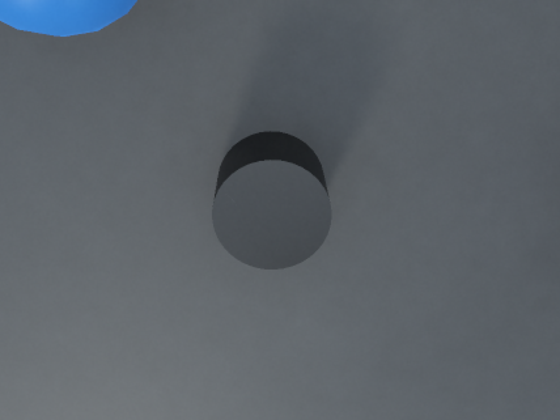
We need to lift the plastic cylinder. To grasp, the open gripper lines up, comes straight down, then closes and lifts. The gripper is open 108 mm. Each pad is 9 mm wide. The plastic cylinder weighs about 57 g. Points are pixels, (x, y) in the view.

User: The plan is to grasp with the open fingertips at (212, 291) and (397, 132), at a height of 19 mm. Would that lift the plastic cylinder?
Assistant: Yes.
